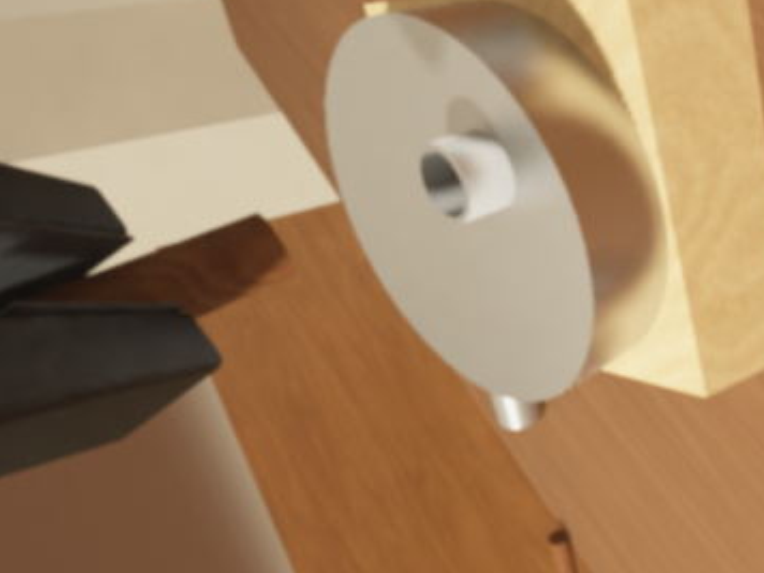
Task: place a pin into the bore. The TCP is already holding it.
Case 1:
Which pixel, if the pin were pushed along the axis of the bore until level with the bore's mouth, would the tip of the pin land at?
(445, 188)

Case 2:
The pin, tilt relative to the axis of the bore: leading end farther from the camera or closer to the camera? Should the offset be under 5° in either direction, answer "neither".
Closer

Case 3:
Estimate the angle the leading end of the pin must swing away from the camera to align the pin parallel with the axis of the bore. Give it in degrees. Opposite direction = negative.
9

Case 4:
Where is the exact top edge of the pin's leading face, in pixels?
(255, 212)

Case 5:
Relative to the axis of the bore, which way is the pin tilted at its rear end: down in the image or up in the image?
Down

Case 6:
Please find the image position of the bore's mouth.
(442, 184)

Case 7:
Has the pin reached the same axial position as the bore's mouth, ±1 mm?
No

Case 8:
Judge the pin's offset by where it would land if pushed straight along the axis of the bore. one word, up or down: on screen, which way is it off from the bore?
down

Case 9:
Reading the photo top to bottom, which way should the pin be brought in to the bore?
Toward the top

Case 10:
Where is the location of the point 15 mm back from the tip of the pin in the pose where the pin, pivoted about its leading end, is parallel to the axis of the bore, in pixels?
(163, 282)

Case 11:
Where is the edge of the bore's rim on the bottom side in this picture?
(457, 217)

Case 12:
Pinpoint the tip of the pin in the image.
(275, 244)

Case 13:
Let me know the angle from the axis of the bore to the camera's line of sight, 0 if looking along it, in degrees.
61°
